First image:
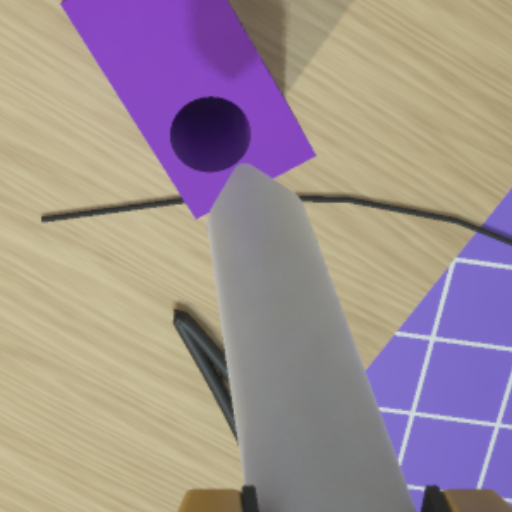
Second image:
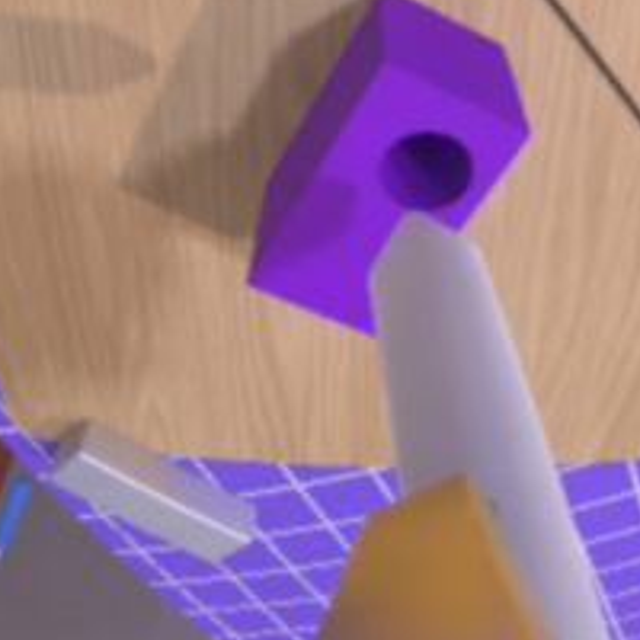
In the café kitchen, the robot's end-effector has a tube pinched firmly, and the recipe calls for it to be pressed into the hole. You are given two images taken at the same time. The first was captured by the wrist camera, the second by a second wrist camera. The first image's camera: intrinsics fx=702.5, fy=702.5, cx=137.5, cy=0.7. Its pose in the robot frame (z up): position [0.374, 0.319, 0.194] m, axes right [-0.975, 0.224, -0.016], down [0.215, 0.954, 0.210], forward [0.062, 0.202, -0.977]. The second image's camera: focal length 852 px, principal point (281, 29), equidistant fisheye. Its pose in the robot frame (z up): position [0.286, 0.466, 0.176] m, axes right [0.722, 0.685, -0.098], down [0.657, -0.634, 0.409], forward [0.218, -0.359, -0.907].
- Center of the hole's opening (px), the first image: (210, 135)
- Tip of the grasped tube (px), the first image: (244, 172)
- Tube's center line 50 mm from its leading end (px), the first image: (285, 333)
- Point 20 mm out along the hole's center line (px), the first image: (217, 166)
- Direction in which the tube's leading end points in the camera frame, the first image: [0.00, -0.33, 0.94]
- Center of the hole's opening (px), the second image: (426, 172)
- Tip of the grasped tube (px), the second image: (413, 222)
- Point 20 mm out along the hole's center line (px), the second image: (430, 224)
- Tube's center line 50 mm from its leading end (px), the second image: (455, 390)
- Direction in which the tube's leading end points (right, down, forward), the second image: [0.00, -0.33, 0.94]
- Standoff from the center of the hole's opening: 25.5 mm
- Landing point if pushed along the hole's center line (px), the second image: (409, 155)
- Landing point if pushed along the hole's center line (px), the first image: (232, 131)

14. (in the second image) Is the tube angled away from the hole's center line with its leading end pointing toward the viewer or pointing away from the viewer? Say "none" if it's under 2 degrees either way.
Away

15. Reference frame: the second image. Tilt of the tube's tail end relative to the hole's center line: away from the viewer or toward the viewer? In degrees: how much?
Toward, 4 degrees

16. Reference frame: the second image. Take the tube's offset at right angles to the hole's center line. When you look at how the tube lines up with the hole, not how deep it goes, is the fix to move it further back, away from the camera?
Yes

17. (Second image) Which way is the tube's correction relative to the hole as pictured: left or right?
Right

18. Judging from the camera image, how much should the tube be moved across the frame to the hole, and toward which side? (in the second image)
3.5 mm toward the right

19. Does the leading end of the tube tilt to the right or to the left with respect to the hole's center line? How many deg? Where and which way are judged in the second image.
Left, 6 degrees
